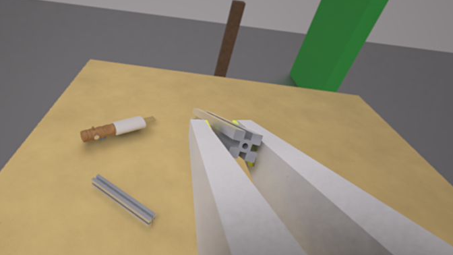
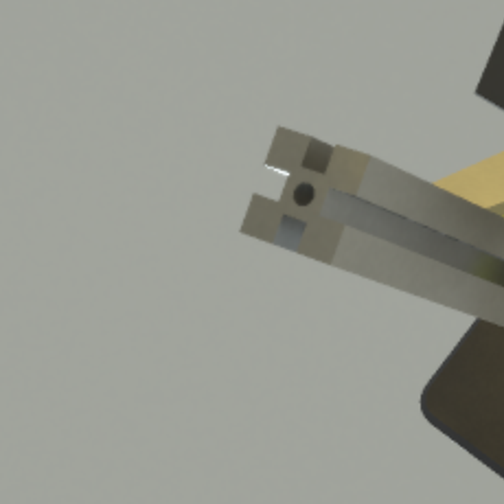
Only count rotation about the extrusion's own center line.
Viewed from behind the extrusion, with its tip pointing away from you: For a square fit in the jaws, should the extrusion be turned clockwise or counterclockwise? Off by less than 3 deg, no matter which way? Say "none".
Counterclockwise

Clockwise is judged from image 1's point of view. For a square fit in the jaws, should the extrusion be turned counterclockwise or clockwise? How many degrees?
Counterclockwise, 13 deg

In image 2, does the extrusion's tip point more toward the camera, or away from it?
Toward

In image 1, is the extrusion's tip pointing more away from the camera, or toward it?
Away
